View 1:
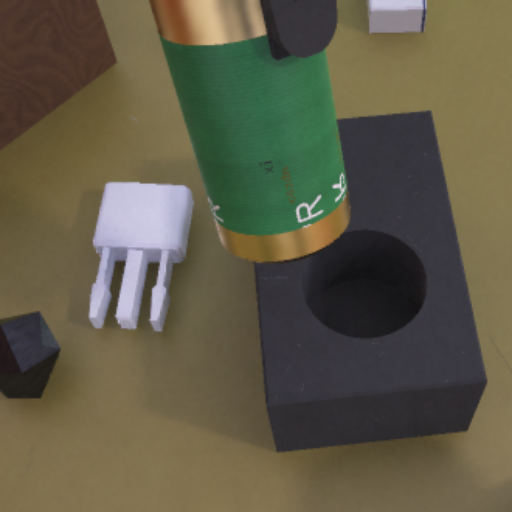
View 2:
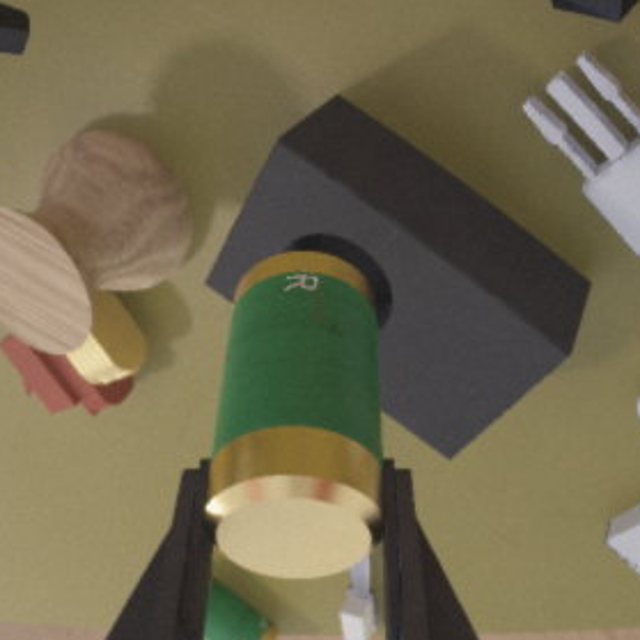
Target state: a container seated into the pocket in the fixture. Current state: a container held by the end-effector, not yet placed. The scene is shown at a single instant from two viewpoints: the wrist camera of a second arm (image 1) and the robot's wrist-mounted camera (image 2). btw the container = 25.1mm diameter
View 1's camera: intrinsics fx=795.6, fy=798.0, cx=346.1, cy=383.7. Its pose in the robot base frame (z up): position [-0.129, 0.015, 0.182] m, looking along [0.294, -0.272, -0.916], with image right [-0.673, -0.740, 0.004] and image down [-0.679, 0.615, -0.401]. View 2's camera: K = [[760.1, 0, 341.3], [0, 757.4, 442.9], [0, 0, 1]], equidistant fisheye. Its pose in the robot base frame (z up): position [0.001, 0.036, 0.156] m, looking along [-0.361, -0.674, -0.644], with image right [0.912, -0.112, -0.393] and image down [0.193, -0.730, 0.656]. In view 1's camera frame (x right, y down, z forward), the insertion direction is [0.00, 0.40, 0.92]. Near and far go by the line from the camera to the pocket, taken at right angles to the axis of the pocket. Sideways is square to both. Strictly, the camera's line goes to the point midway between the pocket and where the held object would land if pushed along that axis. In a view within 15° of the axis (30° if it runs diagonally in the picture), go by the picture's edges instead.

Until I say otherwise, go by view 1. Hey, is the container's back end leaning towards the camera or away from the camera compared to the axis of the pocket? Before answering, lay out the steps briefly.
If it were straight, the container would be seen about 35° from end-on
It's seen about 58° from end-on
Its back end leans 58 - 35 = 23° away from the camera, so its leading end points towards the camera
So: away
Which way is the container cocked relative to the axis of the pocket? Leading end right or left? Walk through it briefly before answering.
Leading end at [287, 230]
30 mm back along its center line: [251, 75]
If it were straight, that would be at [274, 118]
The difference has a component of 25.0 px left
At about 6.3 px/mm, that's 25.0 / 6.3 = 4.0 mm
Its back end leans asin(4.0 / 30) = 8° that way, so its leading end points right
So: right
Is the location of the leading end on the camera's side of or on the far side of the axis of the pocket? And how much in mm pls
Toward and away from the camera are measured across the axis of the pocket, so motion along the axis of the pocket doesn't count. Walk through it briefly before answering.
View 1: leading end at [287, 230], pocket at [364, 282]
View 2: leading end at [305, 300], pocket at [332, 289]
Let g be the gap along the axis, d the offset away from view 1's camera, and s the offset to the right in view 1
s ≈ -15.5 mm
In view 1 it looks 9.0 mm out along the axis: 0.51 g + 0.85 d + 0.07 s = 9.0
In view 2 it looks 4.6 mm out along the axis: 0.65 g + 0.03 d + 0.76 s = 4.6
Solving: g = 25.4 mm, d = -3.3 mm
So: camera's side, 3.3 mm
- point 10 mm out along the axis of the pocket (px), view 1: [365, 257]
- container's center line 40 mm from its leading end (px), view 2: [296, 482]
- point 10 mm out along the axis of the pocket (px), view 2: [313, 314]
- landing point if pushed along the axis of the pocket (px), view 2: [358, 236]
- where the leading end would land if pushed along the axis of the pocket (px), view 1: [294, 297]
